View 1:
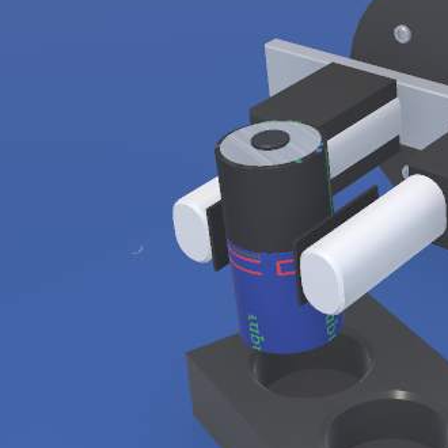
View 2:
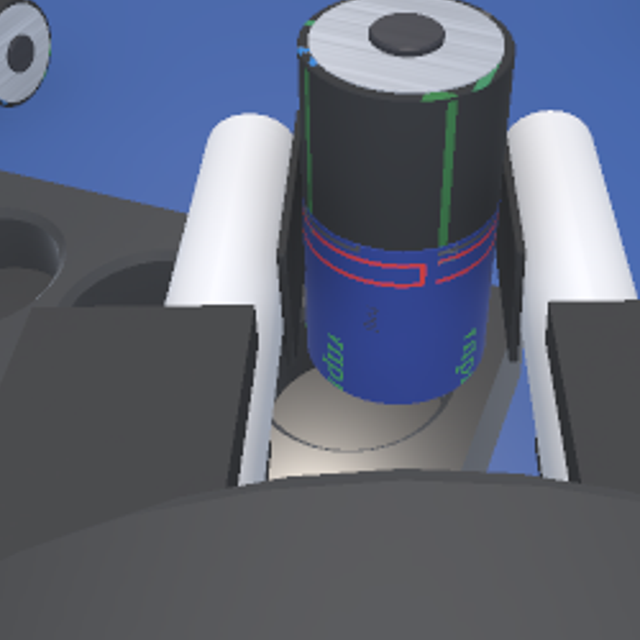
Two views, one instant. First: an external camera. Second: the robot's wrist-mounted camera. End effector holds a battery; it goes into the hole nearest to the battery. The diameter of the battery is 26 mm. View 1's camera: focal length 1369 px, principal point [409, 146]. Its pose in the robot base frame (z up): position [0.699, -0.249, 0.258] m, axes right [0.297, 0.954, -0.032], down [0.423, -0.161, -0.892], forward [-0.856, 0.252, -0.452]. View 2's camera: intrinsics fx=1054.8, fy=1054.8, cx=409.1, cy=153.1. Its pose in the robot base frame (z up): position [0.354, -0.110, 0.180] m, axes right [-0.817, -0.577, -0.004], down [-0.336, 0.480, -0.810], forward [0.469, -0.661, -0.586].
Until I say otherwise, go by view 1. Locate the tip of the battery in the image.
[292, 325]

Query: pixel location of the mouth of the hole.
[311, 358]

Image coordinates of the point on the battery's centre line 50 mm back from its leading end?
[270, 142]

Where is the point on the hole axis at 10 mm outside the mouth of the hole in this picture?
[308, 325]

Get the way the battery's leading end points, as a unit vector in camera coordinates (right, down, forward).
[0.06, 0.90, 0.43]

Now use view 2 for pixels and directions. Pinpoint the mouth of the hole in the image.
[353, 367]

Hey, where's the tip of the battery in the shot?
[395, 337]

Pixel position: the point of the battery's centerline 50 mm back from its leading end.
[406, 39]

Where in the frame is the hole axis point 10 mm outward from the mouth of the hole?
[351, 319]

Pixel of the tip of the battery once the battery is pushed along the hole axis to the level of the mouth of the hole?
[396, 370]

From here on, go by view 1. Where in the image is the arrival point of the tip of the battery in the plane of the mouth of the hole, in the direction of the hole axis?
[294, 348]

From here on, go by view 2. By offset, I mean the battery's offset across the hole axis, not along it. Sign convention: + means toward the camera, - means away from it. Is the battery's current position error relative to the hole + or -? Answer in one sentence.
The error is +.

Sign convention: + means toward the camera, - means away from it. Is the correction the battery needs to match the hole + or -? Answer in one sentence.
The correction is -.

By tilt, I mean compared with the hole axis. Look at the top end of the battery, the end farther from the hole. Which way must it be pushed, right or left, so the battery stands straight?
Left

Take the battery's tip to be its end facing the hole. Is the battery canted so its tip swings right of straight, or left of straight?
Left

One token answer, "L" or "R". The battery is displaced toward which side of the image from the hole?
R

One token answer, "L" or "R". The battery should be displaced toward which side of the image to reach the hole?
L

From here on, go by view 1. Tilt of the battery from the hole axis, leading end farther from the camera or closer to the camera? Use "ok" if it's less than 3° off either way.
ok

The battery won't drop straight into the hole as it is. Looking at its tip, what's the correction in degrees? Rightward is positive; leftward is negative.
-1.6°

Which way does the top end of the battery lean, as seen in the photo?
Left
